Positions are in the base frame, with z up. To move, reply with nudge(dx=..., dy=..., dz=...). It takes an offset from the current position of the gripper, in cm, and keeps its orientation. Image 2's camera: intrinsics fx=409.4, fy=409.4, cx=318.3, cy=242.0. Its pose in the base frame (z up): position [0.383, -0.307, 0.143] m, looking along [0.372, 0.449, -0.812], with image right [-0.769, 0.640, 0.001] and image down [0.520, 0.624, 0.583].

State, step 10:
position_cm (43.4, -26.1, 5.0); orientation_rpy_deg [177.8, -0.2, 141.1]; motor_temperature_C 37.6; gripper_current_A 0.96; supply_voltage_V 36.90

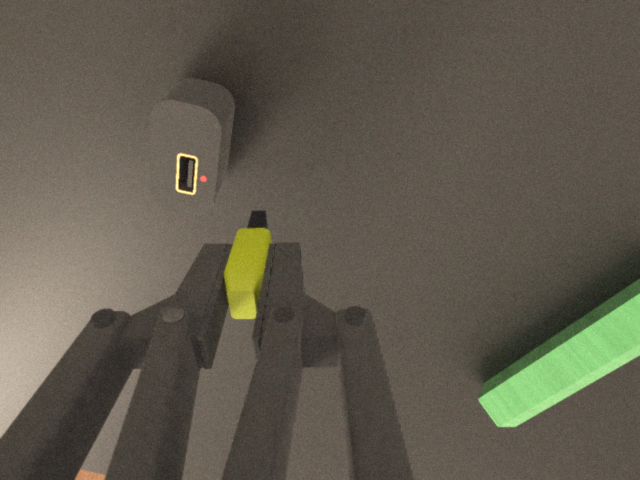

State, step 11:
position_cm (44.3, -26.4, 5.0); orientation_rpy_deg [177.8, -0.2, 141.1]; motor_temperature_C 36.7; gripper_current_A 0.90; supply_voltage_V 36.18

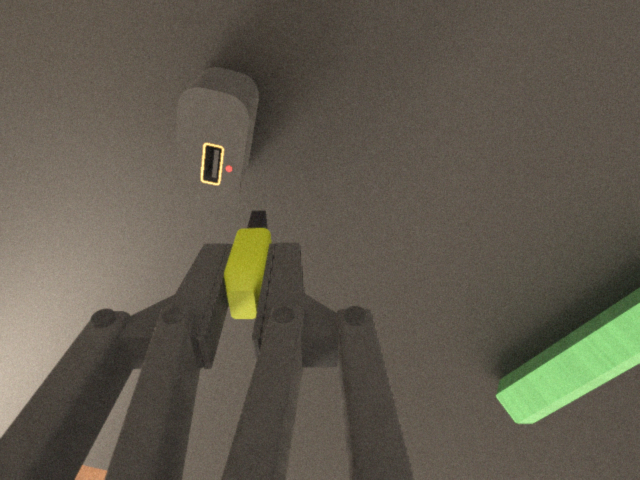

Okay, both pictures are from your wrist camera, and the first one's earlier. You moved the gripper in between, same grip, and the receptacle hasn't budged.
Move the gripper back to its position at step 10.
nudge(dx=-0.9, dy=0.3, dz=0.0)

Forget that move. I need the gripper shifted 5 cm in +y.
nudge(dx=0.0, dy=5.0, dz=0.0)
